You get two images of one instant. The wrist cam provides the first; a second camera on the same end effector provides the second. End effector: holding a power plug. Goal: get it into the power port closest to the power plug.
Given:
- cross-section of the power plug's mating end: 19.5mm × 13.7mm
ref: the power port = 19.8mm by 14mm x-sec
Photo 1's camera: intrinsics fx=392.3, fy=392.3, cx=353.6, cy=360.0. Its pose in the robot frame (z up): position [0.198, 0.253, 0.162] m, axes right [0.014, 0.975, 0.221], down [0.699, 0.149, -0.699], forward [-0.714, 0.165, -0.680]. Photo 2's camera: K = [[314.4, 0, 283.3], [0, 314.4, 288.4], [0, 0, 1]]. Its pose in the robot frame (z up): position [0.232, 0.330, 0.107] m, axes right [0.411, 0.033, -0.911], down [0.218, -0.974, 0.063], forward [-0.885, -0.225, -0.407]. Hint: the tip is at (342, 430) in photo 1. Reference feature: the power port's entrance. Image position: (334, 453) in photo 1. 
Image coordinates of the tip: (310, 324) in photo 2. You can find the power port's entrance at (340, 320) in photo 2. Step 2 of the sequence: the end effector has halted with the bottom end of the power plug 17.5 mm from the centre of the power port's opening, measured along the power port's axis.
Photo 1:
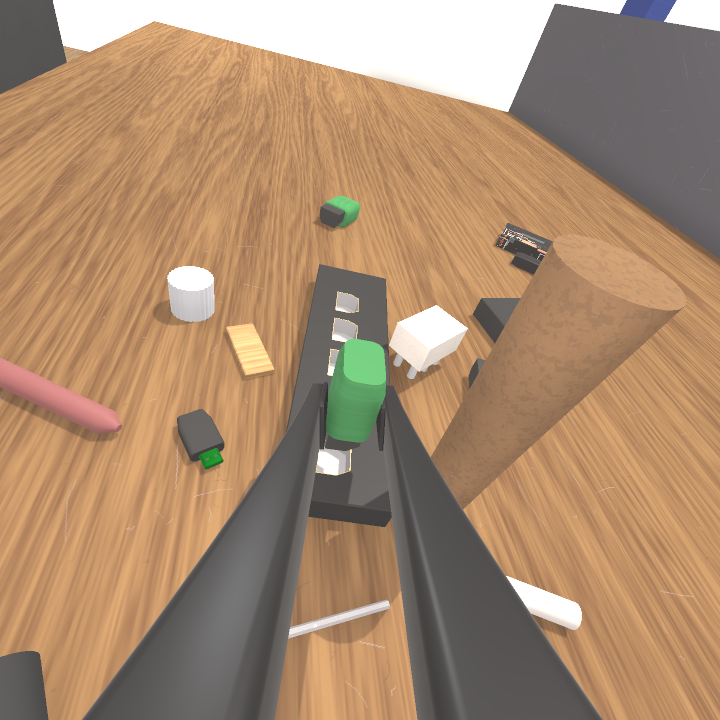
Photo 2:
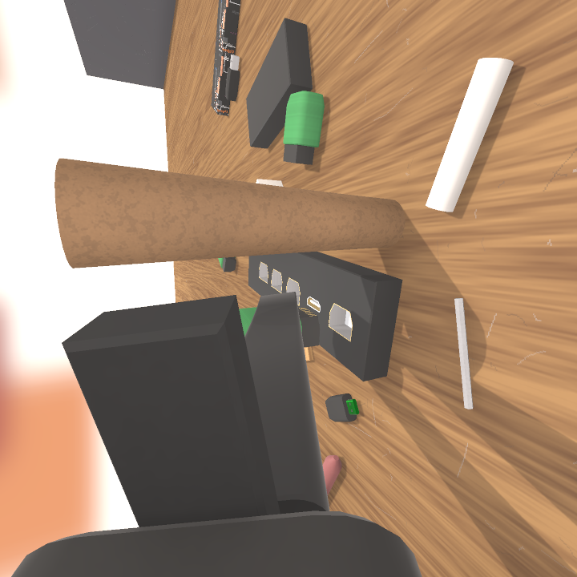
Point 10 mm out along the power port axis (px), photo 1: (339, 441)
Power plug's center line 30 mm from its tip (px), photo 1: (358, 379)
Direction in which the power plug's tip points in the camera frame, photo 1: [-0.21, 0.73, 0.65]
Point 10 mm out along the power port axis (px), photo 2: (323, 322)
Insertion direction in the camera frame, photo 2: [0.91, -0.06, 0.41]
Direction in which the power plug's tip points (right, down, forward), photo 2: [0.93, -0.06, 0.37]
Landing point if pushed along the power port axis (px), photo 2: (340, 320)
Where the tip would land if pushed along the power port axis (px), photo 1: (334, 454)
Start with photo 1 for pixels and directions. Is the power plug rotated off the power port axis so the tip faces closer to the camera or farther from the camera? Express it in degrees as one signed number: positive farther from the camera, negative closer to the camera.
-2
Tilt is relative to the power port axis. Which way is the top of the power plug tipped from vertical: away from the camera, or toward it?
away
